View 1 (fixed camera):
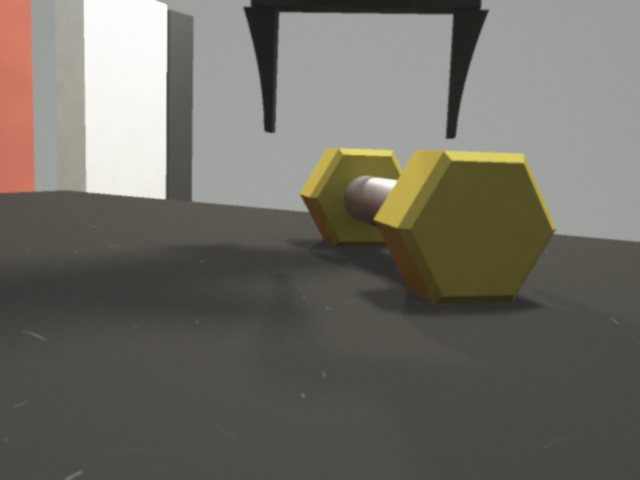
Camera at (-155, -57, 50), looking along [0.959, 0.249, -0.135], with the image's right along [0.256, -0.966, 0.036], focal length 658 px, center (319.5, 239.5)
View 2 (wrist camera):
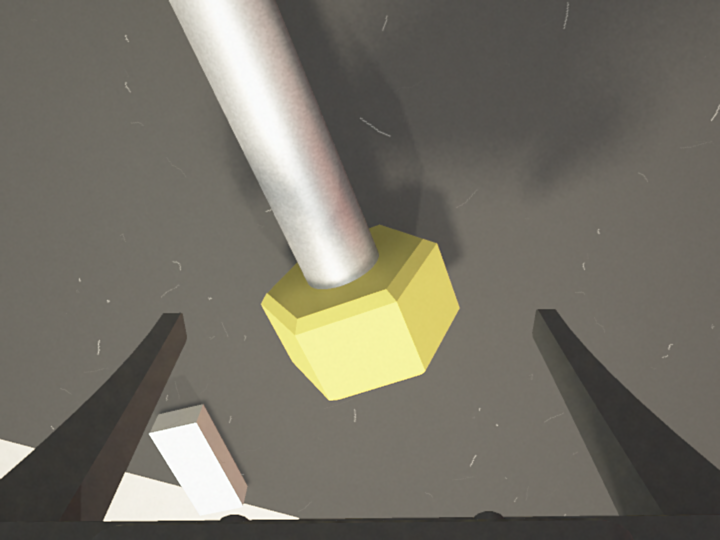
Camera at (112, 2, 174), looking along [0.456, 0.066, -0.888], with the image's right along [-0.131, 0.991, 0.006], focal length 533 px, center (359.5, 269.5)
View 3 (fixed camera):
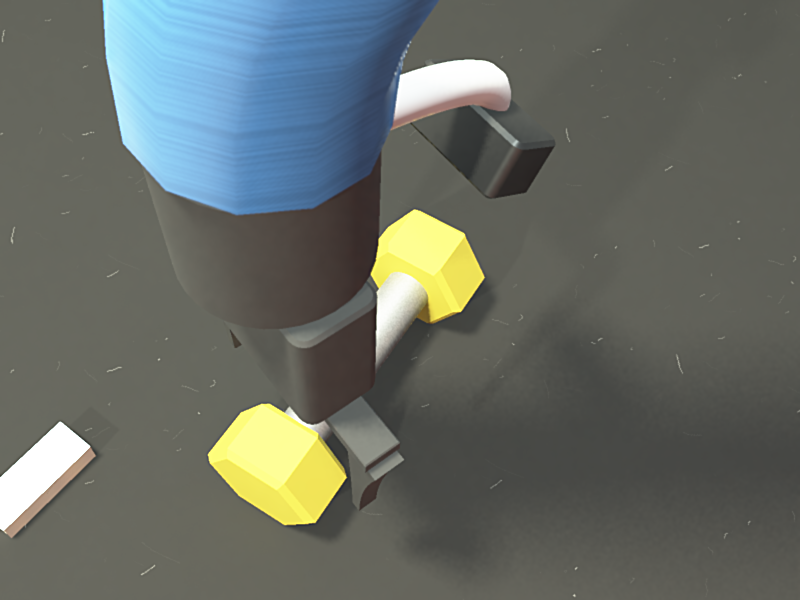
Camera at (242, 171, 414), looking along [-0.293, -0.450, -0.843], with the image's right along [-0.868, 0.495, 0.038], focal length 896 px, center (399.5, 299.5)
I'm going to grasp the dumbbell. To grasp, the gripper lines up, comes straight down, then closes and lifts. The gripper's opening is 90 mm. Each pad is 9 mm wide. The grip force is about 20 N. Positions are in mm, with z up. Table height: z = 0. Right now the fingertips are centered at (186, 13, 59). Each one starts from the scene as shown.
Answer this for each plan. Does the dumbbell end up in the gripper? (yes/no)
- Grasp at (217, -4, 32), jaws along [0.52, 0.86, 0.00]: no
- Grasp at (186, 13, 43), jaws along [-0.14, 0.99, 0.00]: no
